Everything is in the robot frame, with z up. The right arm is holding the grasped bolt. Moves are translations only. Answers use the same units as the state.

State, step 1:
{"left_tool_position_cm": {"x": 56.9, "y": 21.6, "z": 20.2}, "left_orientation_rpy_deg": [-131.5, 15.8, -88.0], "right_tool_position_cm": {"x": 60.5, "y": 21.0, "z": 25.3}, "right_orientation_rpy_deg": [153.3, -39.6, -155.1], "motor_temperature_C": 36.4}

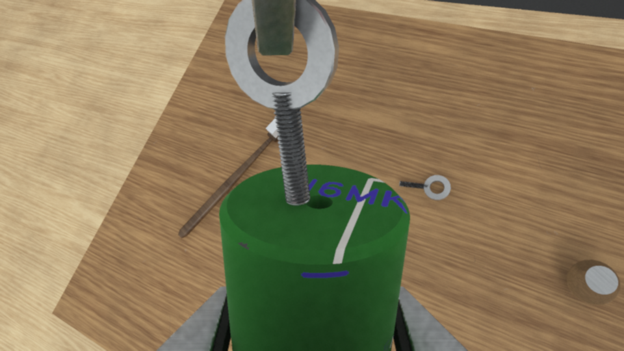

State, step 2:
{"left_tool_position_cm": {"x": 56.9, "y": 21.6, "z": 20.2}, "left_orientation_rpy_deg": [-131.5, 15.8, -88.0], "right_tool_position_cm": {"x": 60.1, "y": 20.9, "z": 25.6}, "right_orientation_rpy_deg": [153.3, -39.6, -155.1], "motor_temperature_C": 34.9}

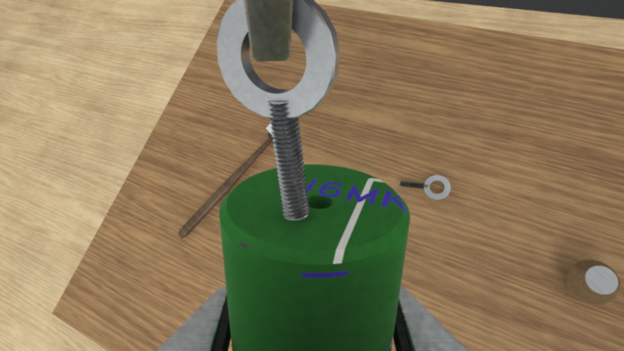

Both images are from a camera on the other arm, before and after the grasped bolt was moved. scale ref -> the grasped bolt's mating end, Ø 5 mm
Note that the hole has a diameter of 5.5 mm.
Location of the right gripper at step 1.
{"x": 60.5, "y": 21.0, "z": 25.3}
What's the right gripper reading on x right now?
60.1
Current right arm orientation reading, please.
[153.3, -39.6, -155.1]
